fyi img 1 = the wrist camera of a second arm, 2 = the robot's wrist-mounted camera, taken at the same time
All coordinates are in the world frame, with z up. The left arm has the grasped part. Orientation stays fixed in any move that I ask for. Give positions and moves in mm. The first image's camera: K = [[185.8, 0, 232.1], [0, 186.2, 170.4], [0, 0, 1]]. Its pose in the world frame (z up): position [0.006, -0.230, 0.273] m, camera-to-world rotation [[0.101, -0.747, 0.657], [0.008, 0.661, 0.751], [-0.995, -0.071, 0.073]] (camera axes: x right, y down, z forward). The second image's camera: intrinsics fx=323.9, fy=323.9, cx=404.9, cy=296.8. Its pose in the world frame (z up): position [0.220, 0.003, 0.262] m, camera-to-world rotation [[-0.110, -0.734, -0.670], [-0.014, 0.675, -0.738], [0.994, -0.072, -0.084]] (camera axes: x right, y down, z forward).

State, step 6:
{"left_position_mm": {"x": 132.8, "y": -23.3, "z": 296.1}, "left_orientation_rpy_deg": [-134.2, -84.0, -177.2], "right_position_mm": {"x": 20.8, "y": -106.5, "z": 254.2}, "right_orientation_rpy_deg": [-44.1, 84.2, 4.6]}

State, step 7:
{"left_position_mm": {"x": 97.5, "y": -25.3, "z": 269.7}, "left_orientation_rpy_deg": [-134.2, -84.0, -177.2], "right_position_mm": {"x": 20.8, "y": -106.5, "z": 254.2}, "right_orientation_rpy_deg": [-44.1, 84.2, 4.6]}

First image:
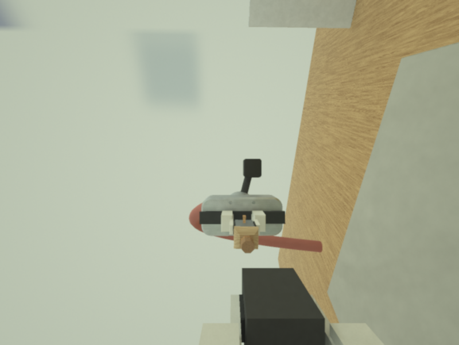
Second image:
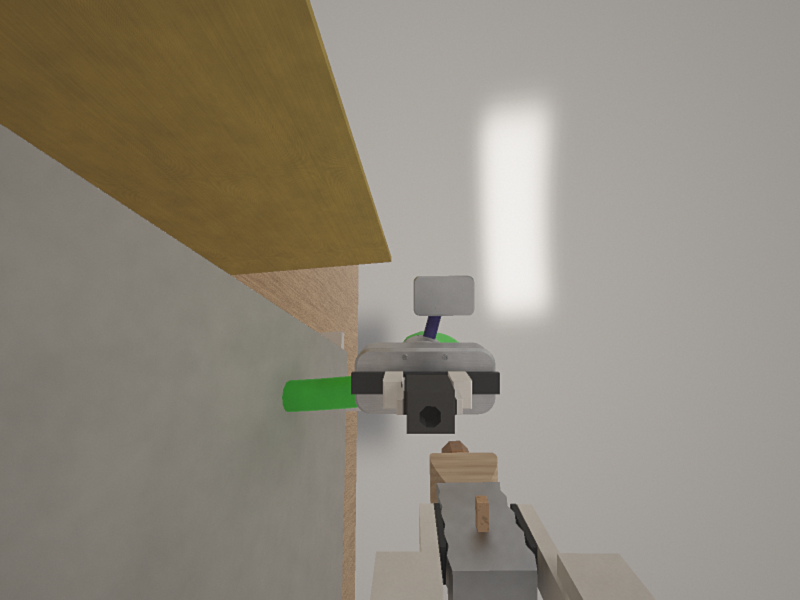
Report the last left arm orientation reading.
[-134.2, -84.0, -177.2]

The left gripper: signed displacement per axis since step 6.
{"x": -35.3, "y": -2.0, "z": -26.4}

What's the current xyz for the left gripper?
{"x": 97.5, "y": -25.3, "z": 269.7}
